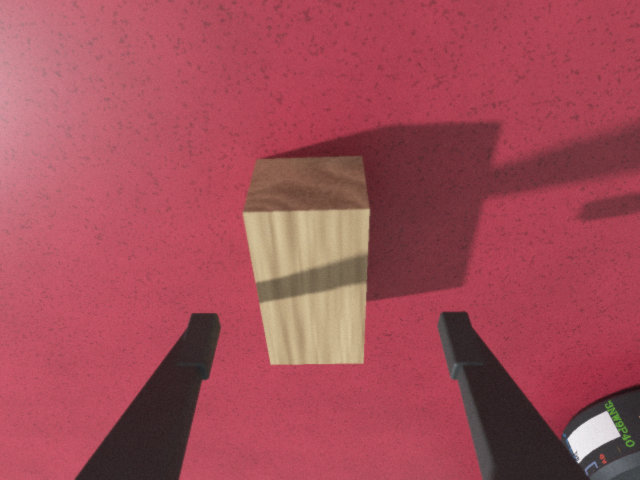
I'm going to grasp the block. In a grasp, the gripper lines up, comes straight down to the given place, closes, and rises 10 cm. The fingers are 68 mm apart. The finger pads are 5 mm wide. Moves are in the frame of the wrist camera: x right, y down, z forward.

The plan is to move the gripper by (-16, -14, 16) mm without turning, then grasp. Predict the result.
It's held firmly, and lifts cleanly.
